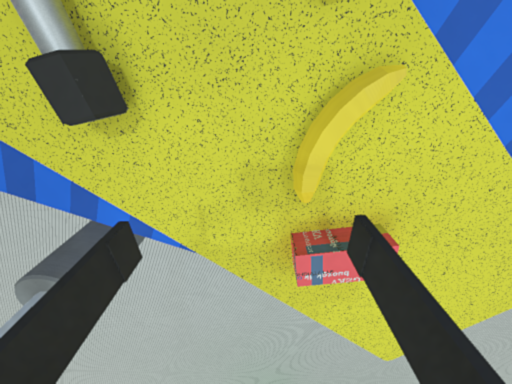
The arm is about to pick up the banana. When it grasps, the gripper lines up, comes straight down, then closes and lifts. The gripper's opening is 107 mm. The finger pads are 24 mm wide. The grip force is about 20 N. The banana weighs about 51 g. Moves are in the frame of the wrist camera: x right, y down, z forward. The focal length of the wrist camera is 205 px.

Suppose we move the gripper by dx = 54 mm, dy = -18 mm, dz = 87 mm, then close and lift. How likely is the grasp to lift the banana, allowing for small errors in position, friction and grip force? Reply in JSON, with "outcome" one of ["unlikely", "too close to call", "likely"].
{"outcome": "too close to call"}
